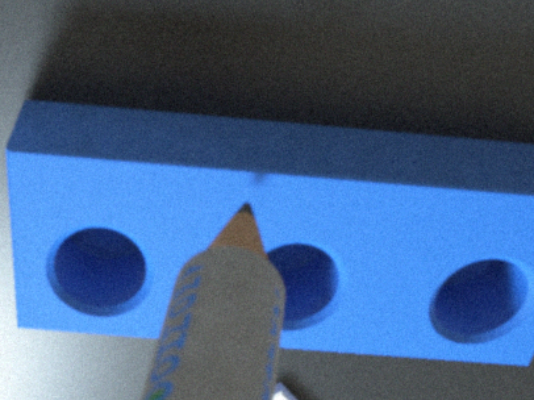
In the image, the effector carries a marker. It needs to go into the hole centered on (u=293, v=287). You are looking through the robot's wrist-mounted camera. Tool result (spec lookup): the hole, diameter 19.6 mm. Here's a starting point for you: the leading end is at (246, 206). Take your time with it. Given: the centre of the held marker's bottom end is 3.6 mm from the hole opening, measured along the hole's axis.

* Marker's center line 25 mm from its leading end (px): (232, 277)
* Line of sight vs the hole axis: 34°
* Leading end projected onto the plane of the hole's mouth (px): (245, 197)
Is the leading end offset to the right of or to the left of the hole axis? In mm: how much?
6.6 mm left
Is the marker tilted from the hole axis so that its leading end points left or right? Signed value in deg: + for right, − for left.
9
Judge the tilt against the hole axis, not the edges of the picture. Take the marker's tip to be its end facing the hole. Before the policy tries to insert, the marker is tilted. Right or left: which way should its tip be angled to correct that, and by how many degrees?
Left, 9 degrees
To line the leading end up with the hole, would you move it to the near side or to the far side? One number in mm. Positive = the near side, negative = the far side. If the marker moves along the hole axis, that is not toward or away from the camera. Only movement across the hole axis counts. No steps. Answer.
-22.6
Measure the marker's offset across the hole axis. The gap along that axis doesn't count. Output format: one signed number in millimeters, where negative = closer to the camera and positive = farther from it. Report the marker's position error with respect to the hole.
-22.6
